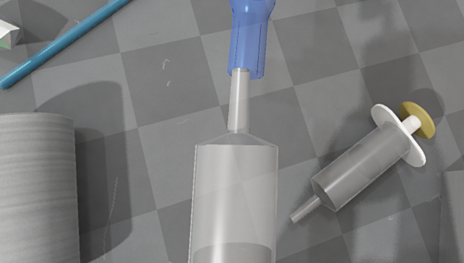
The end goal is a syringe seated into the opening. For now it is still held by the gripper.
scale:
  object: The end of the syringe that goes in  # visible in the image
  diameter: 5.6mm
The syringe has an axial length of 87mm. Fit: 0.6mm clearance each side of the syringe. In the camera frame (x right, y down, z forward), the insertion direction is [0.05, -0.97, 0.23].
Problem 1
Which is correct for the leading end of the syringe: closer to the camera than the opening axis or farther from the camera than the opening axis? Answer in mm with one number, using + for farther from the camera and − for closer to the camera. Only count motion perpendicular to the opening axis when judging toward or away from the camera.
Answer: -12.1

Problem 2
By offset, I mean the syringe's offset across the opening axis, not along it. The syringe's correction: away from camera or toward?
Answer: Away from the camera.

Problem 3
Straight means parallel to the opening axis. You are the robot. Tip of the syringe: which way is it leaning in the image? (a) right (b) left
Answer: b

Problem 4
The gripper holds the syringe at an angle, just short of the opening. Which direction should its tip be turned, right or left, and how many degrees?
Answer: Right, 3 degrees

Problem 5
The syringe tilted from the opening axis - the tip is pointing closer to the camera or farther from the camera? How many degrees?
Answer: closer, 4°

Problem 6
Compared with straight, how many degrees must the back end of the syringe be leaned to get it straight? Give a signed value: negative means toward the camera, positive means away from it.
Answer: -4°

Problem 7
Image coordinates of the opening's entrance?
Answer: (245, 74)

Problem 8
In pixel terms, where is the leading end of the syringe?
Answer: (241, 70)

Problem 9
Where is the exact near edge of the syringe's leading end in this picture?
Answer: (241, 68)

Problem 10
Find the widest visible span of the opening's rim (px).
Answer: 23 px

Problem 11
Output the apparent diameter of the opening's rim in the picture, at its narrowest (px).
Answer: 7 px

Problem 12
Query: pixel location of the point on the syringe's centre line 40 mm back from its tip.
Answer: (234, 231)

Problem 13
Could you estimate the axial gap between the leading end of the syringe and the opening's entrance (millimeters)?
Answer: 2.6 mm

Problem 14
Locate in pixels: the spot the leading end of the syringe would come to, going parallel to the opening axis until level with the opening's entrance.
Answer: (242, 60)

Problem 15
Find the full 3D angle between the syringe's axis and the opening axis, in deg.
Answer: 5°
